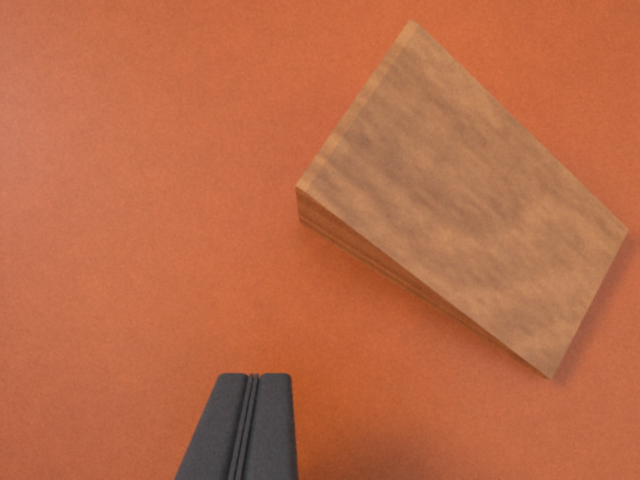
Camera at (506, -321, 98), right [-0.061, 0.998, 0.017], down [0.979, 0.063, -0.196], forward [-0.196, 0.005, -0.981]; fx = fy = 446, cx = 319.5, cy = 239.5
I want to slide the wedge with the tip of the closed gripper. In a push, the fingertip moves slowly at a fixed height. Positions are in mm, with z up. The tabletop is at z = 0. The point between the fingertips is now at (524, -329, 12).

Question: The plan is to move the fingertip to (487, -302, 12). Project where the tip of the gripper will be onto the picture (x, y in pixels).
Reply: (410, 235)

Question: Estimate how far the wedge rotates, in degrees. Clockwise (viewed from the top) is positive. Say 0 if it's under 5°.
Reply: 0

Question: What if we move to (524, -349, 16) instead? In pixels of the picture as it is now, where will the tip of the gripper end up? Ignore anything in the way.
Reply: (143, 422)
